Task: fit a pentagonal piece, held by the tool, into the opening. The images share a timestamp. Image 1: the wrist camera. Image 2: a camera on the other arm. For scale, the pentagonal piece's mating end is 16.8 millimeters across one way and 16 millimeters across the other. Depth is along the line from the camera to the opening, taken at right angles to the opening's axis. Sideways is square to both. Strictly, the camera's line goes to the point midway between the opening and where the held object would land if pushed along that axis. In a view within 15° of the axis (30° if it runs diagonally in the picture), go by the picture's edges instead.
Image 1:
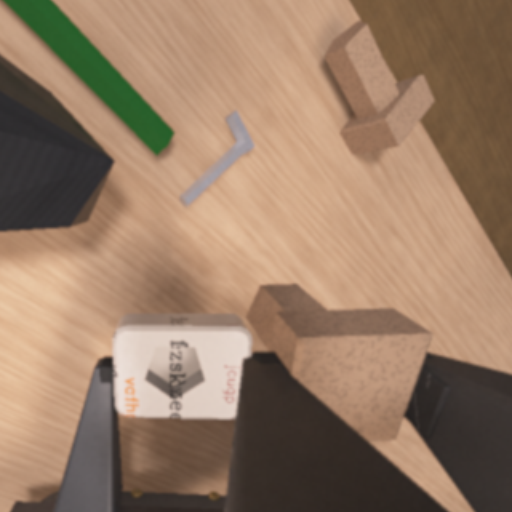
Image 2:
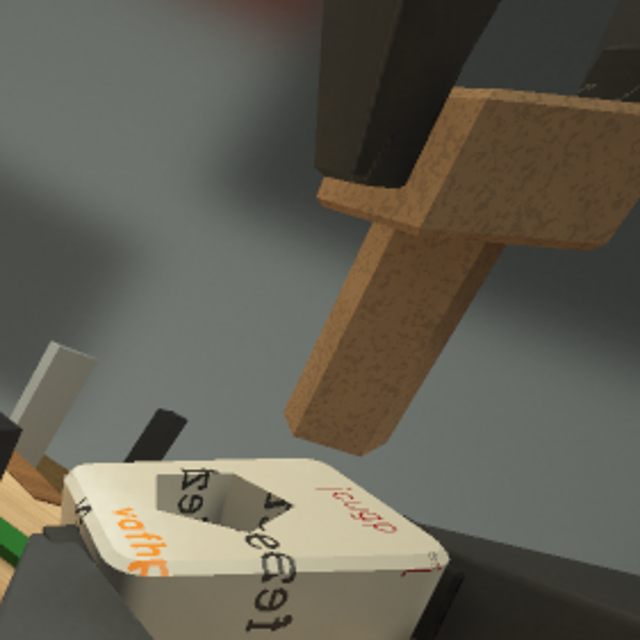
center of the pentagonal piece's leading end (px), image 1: (275, 307)
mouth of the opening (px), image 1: (174, 371)
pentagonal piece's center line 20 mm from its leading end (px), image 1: (300, 336)
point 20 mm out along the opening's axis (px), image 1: (176, 399)
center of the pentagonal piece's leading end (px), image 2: (331, 432)
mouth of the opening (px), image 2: (216, 497)
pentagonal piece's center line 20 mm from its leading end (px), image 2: (393, 315)
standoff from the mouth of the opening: 1.3 mm
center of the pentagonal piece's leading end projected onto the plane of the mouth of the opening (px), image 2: (329, 439)
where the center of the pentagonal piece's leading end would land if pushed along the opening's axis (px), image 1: (274, 306)
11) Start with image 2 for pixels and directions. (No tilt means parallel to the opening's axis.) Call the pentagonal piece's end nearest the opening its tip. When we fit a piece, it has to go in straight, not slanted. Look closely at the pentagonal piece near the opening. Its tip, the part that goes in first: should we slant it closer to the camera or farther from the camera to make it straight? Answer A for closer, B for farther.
A
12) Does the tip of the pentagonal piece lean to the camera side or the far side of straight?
It leans to the far side, by 2°.
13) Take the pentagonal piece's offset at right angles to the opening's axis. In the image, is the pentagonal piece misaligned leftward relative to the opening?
No
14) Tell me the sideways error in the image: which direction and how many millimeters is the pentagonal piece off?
Right, 12.9 mm
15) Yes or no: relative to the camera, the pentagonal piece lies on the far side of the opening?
Yes
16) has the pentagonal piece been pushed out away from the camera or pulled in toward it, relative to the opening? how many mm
pushed out away from the camera, 33.3 mm
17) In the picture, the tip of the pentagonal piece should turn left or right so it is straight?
right
